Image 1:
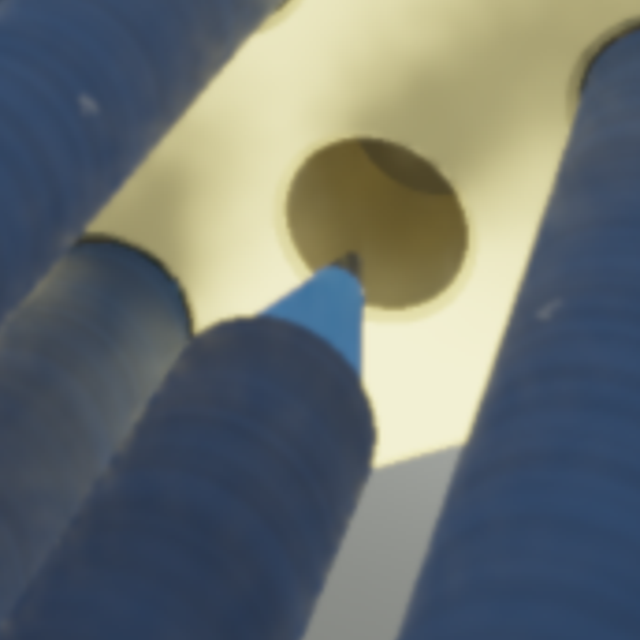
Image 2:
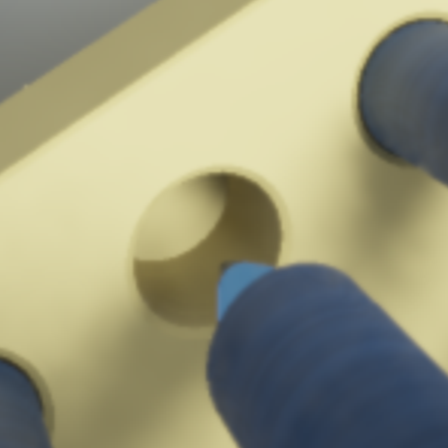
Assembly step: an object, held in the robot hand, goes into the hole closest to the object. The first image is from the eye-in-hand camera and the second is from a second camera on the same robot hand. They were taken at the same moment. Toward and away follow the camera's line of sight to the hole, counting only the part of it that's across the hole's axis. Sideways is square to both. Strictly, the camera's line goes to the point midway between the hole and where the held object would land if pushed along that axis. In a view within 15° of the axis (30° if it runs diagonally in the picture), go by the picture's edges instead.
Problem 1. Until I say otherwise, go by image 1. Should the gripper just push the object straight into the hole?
Yes. It's lined up and straight, so slide it straight in.
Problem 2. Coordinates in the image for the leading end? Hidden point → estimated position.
(353, 260)
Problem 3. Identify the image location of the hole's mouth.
(372, 227)
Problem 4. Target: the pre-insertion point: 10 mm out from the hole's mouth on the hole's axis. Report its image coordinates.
(341, 286)
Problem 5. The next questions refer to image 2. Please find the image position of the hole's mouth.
(211, 251)
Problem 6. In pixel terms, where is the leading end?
(226, 267)
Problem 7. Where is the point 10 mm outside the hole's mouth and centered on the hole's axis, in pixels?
(236, 282)
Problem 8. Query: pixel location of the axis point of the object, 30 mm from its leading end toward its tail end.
(321, 389)
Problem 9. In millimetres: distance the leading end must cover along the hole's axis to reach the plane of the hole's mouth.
5.6 mm
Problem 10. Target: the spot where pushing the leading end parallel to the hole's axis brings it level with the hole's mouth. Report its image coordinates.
(212, 250)
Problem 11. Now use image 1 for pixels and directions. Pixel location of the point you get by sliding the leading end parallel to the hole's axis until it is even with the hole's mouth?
(370, 228)
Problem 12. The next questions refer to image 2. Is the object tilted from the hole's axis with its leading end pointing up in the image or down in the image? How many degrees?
0°
